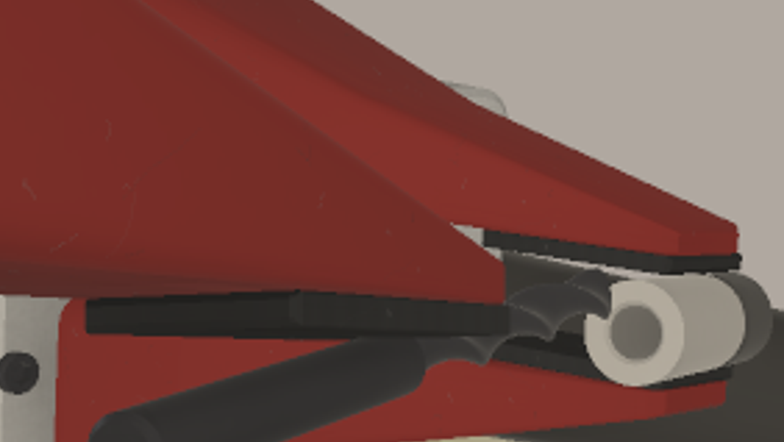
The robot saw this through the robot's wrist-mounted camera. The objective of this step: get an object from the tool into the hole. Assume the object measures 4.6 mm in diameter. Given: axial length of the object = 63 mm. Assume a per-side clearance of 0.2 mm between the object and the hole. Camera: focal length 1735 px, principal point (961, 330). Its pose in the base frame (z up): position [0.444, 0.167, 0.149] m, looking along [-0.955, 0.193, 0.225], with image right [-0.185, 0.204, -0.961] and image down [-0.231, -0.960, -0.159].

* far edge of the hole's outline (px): (608, 336)
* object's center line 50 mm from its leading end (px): (264, 407)
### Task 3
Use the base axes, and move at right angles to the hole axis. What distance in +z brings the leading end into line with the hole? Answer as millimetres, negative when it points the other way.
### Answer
-0.5
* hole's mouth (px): (634, 333)
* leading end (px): (600, 293)
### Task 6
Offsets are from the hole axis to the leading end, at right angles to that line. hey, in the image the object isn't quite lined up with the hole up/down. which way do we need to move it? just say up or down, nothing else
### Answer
down
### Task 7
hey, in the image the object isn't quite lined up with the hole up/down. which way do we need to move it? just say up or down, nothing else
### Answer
down
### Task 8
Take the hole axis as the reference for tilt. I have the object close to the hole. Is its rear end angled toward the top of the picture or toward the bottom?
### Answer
Bottom
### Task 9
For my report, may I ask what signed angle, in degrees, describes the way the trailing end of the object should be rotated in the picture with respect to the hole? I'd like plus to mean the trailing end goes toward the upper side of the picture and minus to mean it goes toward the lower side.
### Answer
+5.4°
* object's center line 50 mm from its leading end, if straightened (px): (250, 327)
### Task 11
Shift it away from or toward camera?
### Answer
Away
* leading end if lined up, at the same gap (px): (599, 338)
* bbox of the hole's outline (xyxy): [608, 305, 660, 360]
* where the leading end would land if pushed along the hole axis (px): (634, 289)
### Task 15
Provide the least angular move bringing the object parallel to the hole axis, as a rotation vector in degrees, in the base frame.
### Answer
[0, -2, 5]
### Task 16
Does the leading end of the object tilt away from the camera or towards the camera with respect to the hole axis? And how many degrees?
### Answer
0.0°
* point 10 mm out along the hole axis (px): (588, 340)
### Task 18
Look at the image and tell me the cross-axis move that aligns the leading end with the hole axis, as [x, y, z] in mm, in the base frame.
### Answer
[-1.1, -3.7, -0.5]
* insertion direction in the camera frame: [0.21, -0.06, 0.98]
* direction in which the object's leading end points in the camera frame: [0.19, -0.15, 0.97]
